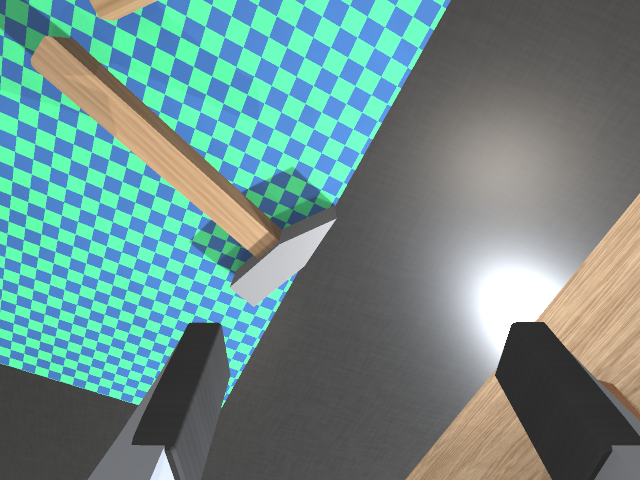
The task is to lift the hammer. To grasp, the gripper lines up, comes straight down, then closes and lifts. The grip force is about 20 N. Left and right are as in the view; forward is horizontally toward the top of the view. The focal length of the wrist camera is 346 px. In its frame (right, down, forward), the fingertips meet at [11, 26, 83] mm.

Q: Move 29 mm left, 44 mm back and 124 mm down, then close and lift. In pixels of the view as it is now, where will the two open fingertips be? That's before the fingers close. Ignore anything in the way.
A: [236, 252] and [343, 252]

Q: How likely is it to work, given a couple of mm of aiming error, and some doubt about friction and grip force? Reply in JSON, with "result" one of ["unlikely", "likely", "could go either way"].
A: {"result": "could go either way"}
